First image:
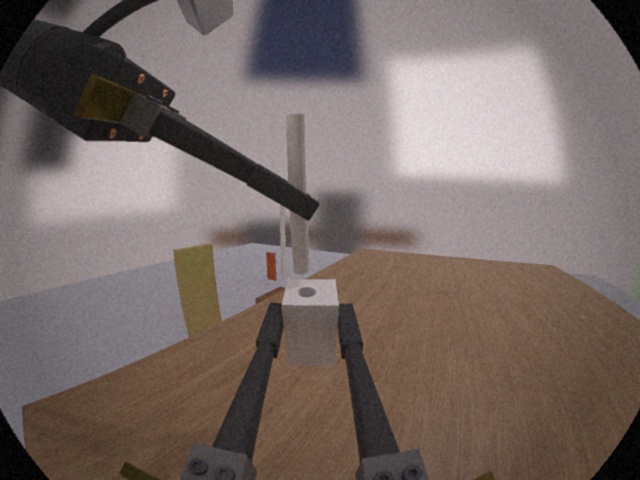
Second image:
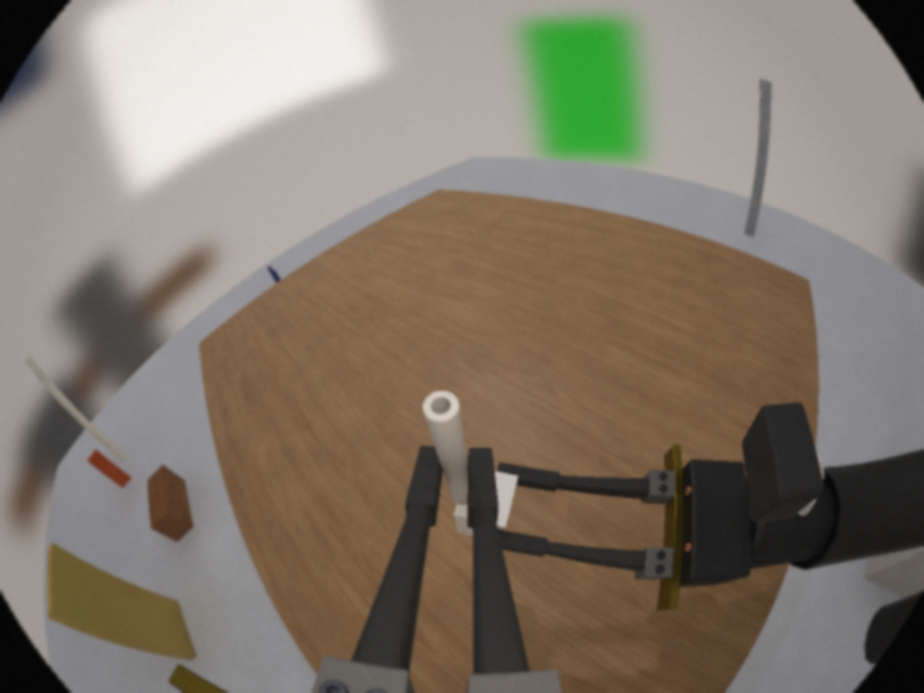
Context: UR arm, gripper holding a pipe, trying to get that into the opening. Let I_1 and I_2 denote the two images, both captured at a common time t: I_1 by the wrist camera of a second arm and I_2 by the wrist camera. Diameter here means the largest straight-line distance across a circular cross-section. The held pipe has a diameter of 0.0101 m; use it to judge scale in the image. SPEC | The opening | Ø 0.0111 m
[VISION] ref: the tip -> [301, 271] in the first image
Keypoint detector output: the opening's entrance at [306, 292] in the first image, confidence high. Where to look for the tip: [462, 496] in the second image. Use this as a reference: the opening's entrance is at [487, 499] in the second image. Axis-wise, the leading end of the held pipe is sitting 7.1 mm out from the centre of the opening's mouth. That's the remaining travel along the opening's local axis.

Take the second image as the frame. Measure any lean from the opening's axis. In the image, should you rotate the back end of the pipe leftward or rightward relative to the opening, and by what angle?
Rightward, 2°
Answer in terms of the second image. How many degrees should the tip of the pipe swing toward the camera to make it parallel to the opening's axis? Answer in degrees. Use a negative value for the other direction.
1
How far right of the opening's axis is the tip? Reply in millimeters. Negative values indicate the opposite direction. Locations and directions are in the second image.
-13.7
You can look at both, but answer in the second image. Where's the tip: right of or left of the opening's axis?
Left
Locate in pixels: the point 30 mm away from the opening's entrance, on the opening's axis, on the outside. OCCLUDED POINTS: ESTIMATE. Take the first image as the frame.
[306, 244]
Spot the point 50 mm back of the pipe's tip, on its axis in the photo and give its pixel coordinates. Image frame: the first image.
[297, 189]
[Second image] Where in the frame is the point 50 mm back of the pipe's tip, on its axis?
[453, 462]
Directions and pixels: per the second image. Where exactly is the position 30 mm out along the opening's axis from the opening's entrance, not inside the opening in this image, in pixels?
[490, 481]
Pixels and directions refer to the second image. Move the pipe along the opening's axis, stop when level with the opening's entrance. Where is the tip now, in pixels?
[462, 499]
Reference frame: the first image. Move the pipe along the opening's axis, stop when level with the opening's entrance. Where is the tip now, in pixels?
[301, 280]
